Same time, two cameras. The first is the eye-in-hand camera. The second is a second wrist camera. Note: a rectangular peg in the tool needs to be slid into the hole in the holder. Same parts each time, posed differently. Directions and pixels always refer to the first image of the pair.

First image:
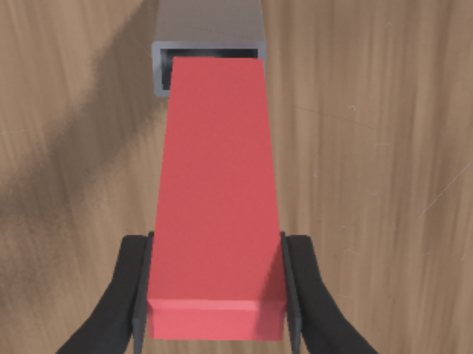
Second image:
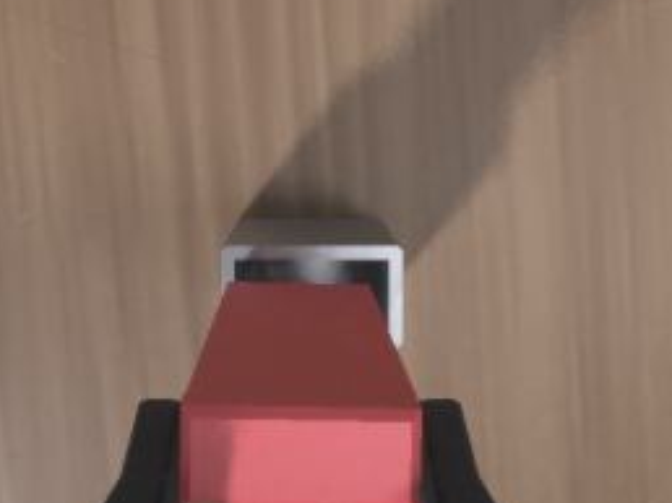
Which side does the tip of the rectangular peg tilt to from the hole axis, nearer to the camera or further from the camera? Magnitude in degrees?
0.7 degrees nearer
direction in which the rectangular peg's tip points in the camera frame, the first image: [0.00, -0.58, 0.81]

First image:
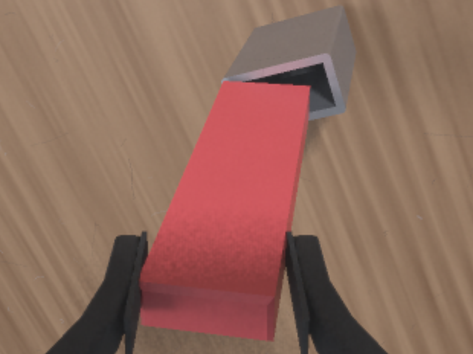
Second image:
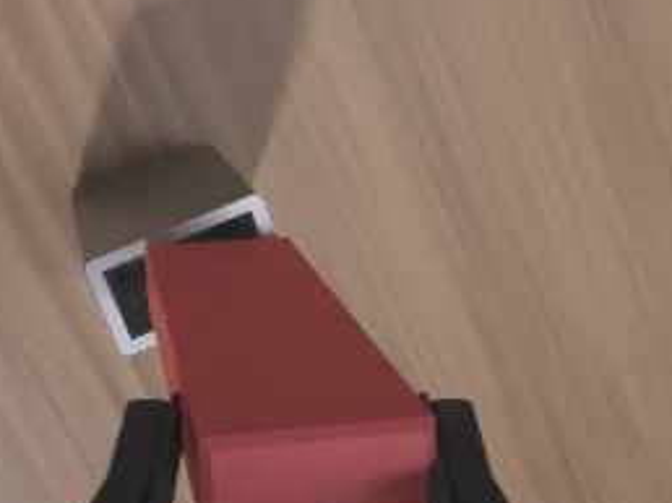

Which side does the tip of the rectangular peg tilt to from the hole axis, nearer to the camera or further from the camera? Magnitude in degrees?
1.5 degrees nearer
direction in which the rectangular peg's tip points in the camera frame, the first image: [0.19, -0.48, 0.86]

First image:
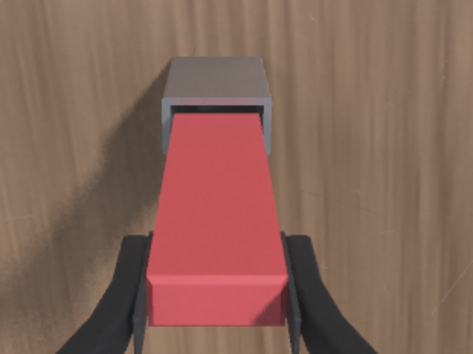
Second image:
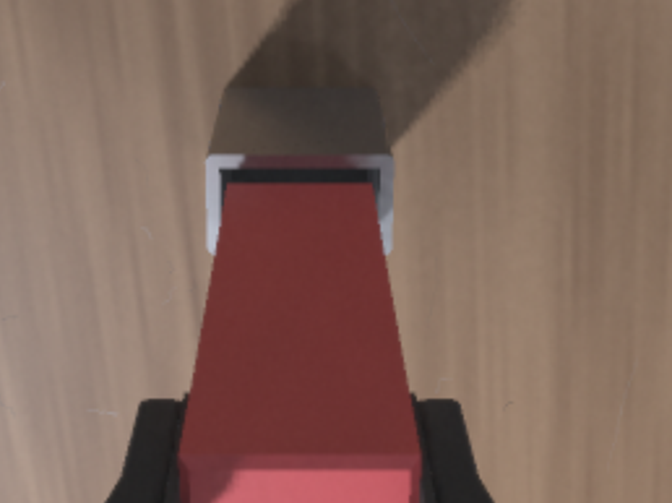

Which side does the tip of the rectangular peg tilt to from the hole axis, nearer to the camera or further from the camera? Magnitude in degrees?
0.0 degrees
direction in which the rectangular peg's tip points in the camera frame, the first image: [0.00, -0.35, 0.94]

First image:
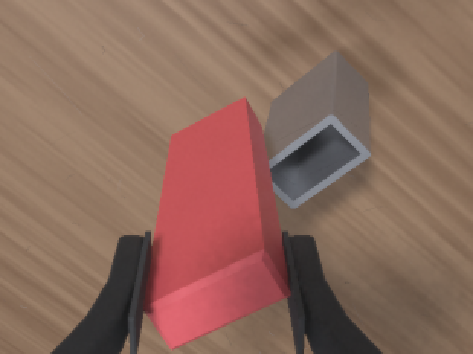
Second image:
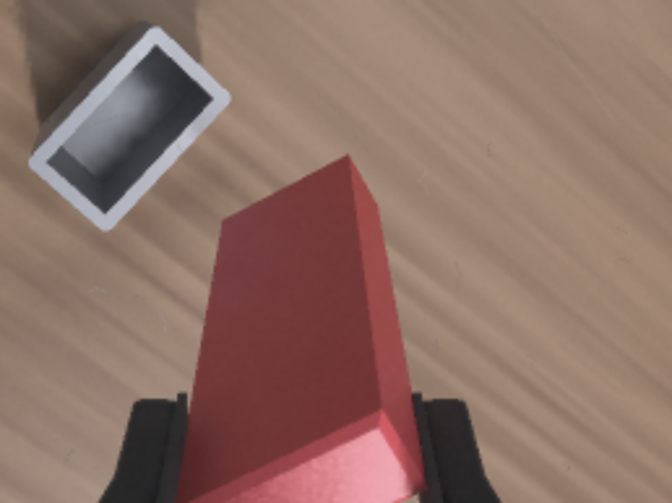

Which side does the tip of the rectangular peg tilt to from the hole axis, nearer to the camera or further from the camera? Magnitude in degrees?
10.9 degrees further
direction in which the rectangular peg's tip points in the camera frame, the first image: [0.00, -0.35, 0.94]

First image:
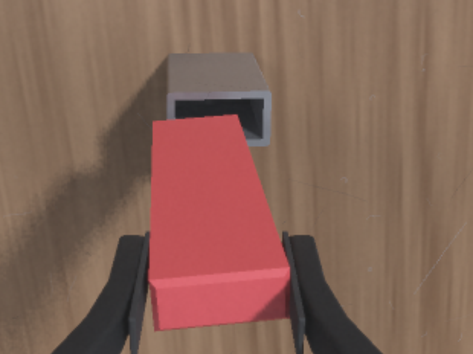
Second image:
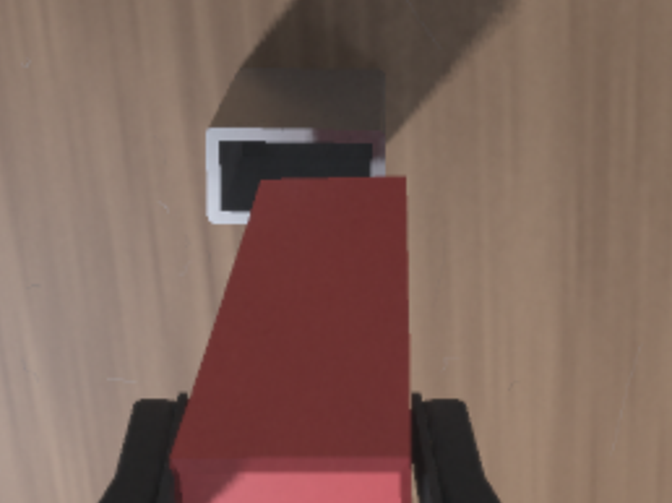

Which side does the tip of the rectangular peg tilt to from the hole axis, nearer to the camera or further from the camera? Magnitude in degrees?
1.1 degrees further
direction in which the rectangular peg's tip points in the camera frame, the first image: [-0.08, -0.33, 0.94]
